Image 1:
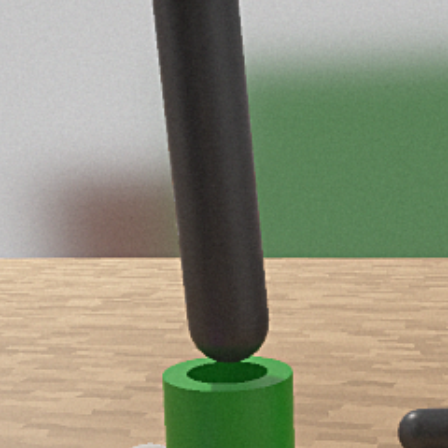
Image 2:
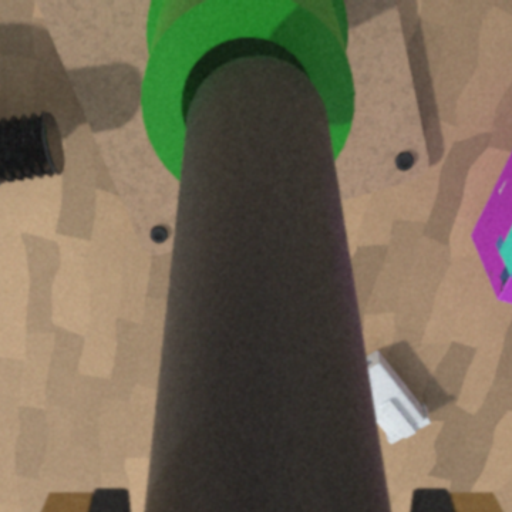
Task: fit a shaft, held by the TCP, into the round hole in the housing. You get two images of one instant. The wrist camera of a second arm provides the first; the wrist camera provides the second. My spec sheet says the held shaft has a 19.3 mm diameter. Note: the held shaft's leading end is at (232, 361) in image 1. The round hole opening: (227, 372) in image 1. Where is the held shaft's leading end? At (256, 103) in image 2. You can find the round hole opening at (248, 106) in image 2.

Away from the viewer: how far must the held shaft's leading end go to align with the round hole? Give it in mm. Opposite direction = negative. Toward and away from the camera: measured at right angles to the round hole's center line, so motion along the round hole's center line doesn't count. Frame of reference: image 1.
1.3

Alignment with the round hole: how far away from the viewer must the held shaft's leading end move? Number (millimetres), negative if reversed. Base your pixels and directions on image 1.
1.3

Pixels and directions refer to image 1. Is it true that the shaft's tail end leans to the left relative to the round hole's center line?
Yes

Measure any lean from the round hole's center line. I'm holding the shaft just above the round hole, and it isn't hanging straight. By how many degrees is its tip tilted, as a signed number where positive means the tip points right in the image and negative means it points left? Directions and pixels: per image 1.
3°
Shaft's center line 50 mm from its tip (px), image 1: (210, 149)
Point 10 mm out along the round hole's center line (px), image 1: (225, 331)
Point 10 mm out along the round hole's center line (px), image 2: (248, 131)
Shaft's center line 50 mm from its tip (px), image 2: (261, 301)
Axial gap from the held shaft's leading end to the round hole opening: 3.0 mm
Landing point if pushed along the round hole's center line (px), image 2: (256, 96)
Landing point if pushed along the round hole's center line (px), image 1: (233, 373)

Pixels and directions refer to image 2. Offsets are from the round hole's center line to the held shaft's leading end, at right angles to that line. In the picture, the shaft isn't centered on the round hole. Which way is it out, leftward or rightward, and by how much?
Rightward, 1.2 mm

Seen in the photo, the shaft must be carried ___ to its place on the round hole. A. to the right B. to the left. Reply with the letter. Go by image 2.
B
